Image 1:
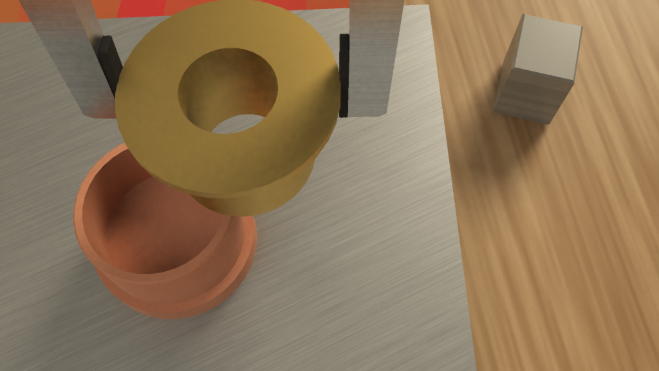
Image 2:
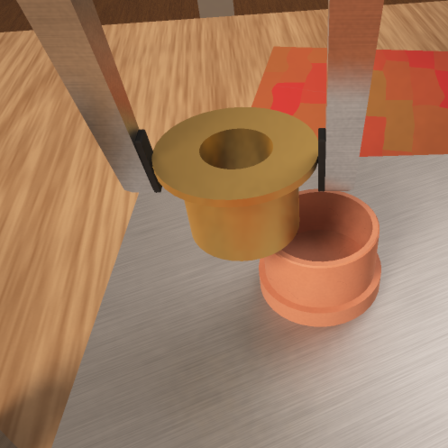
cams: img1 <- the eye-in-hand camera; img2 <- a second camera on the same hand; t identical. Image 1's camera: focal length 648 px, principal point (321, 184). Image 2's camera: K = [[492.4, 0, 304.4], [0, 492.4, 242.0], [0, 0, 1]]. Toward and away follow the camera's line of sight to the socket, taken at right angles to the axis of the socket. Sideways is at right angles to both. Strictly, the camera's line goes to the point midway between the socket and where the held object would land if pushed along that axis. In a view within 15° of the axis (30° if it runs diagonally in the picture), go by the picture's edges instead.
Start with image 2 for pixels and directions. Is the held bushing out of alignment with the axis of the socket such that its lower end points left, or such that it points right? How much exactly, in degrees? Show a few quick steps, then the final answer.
Lower end at (245, 222)
20 mm back along its center line: (237, 158)
If it were straight, that would be at (237, 158)
The difference has a component of 0.3 px right
At about 4.3 px/mm, that's 0.3 / 4.3 = 0.1 mm
Its top leans asin(0.1 / 20) = 0° that way
So: 0°

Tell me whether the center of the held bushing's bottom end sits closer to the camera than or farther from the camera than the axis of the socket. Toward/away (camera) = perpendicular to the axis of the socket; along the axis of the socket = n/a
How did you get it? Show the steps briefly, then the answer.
Image 2: lower end at (245, 222), socket at (320, 224)
Image 1: lower end at (245, 150), socket at (153, 204)
Let g be the gap along the axis, d the offset away from image 2's camera, and s the offset to the right in image 2
s ≈ -20.2 mm
In image 2 it looks 0.3 mm out along the axis: 0.75 g + 0.66 d + 0.06 s = 0.3
In image 1 it looks -0.9 mm out along the axis: 0.45 g - 0.76 d + 0.47 s = -0.9
Solving: g = 7.9 mm, d = -6.6 mm
So: Closer

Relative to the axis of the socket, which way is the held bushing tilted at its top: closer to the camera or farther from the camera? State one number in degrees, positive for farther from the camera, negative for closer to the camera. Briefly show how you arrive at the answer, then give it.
If it were straight, the held bushing would be seen about 49° from end-on
It's seen about 49° from end-on
Its top leans 49 - 49 = 0°
So: 0
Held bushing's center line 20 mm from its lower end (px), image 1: (230, 98)
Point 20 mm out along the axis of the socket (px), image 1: (125, 162)
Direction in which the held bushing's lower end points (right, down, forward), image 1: [0.02, 0.40, 0.91]
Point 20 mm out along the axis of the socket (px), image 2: (320, 165)
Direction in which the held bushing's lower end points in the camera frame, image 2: [0.01, 0.72, 0.69]
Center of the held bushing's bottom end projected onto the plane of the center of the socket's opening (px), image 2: (248, 244)
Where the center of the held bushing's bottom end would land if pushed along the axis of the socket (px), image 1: (250, 168)

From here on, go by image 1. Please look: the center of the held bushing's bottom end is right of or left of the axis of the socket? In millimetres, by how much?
Right, 21.3 mm
